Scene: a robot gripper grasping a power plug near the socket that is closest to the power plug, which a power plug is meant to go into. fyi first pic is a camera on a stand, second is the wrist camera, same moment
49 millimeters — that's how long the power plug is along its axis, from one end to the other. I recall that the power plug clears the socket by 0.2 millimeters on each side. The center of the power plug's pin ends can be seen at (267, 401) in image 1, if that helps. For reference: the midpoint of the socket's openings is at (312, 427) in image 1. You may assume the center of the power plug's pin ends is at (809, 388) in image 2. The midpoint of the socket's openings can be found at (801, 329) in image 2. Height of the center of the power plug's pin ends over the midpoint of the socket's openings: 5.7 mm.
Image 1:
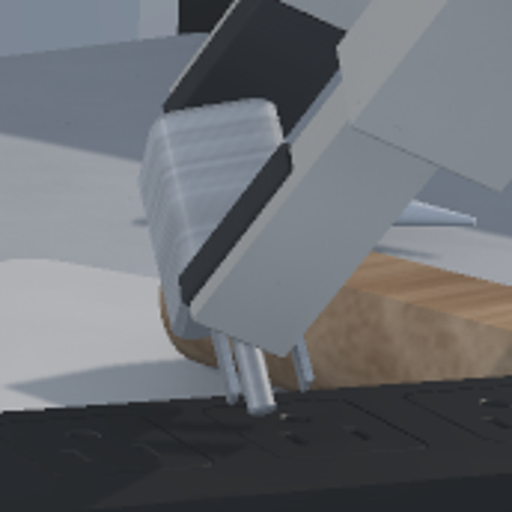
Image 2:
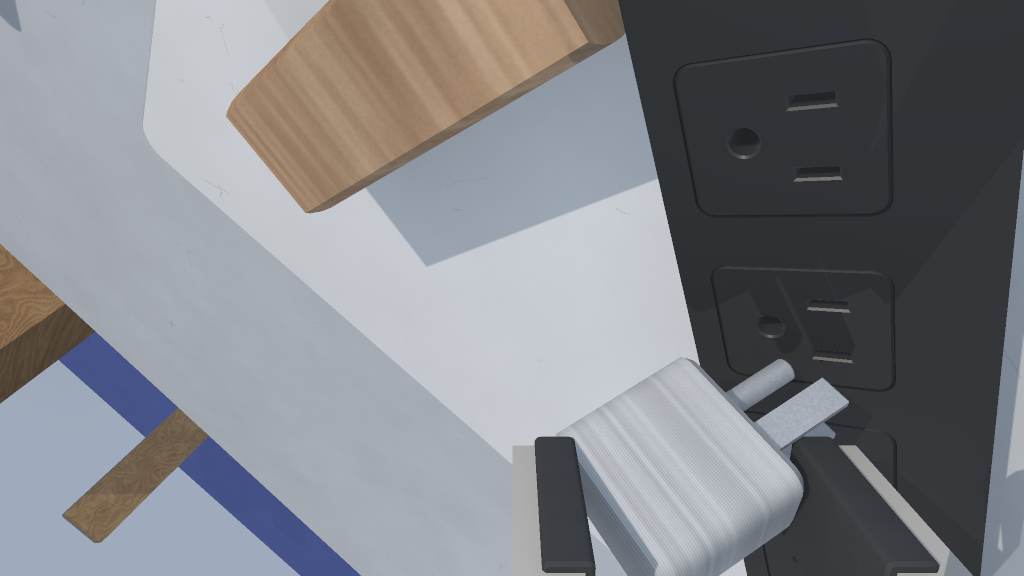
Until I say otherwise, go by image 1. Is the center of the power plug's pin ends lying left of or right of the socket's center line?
Left
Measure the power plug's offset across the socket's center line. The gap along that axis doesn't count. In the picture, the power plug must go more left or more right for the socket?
More right
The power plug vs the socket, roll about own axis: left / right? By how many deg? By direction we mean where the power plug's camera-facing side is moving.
18° left
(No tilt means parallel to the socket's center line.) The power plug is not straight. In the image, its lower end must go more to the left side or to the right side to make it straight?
left
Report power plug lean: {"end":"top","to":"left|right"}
{"end":"top","to":"left"}
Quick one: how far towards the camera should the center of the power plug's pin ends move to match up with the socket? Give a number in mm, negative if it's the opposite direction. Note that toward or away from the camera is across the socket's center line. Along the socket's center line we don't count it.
-6.6
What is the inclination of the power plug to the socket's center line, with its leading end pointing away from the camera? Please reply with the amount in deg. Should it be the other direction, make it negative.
-31
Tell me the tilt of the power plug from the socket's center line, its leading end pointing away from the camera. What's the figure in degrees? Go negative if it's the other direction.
-31
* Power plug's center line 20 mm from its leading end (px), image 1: (240, 291)
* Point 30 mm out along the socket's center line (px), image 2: (765, 446)
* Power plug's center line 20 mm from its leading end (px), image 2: (728, 442)
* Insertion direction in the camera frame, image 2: [0.47, -0.61, 0.64]
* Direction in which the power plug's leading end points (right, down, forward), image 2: [0.86, -0.48, 0.19]
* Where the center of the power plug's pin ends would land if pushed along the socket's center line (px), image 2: (814, 368)
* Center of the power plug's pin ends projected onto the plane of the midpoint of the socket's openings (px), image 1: (265, 434)
